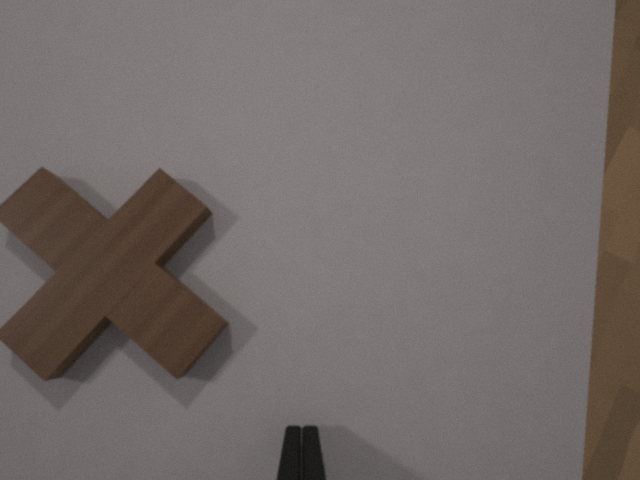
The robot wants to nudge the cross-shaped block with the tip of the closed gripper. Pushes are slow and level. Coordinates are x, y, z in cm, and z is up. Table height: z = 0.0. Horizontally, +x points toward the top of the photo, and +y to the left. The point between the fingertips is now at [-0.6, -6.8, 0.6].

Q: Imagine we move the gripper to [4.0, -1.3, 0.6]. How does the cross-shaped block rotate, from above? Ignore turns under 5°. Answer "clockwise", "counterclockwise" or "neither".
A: neither

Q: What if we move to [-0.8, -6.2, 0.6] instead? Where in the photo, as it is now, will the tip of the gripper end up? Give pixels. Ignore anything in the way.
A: [285, 441]

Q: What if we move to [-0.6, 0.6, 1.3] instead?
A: [95, 445]

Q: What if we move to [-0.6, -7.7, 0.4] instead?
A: [323, 435]

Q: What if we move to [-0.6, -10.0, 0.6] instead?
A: [383, 436]
